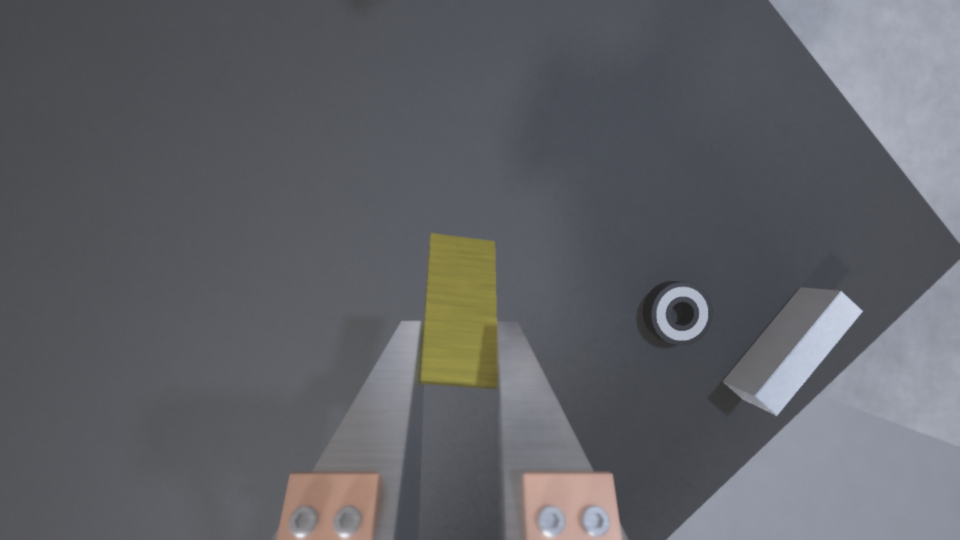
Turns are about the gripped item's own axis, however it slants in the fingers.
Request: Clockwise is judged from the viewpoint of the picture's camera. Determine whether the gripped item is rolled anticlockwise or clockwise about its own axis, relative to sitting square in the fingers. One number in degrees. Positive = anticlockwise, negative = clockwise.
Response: -12
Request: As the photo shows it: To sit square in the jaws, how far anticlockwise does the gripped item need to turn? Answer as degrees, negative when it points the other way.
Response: 12
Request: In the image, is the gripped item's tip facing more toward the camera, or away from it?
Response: Away
